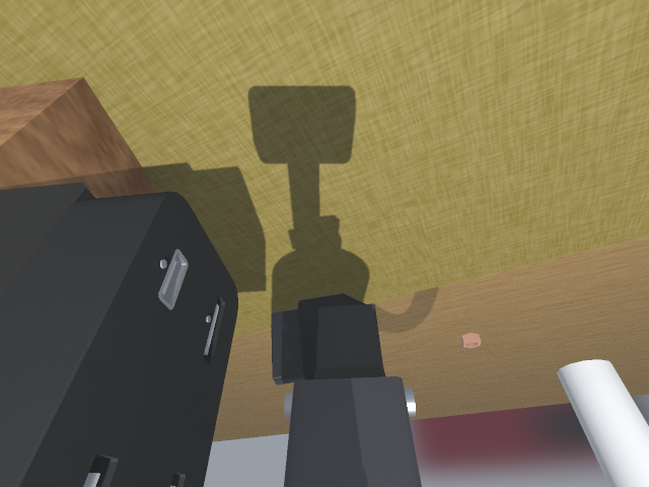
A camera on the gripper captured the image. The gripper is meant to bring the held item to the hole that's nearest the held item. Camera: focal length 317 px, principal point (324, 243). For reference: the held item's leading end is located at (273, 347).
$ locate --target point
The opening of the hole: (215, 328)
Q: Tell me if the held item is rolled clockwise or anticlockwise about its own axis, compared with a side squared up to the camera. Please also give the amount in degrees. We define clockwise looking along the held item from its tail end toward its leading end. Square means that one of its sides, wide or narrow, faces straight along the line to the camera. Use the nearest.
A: 26 degrees clockwise

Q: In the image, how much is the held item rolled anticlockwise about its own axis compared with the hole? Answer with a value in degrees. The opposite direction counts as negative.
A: -1

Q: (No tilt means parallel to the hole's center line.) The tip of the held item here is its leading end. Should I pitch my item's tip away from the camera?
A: Yes.

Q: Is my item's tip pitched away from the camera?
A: No.

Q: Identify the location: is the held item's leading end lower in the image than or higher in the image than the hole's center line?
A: lower

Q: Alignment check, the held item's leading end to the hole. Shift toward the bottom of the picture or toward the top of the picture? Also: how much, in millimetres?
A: 6.4 mm up

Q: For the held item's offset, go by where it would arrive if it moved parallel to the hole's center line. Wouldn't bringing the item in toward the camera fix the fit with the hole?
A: No

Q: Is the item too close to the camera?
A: Yes.

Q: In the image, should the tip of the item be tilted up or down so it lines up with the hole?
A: up

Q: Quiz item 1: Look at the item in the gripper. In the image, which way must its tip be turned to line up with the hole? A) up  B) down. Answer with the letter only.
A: A

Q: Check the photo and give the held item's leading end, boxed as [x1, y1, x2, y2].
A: [270, 312, 276, 385]

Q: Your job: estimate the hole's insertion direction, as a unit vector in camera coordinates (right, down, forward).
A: [-0.99, 0.08, 0.08]

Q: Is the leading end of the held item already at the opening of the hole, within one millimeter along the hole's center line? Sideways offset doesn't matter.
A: no

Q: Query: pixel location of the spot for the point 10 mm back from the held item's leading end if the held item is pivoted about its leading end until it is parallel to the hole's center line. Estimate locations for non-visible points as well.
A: (307, 345)

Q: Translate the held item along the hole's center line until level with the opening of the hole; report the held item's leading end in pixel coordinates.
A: (212, 350)
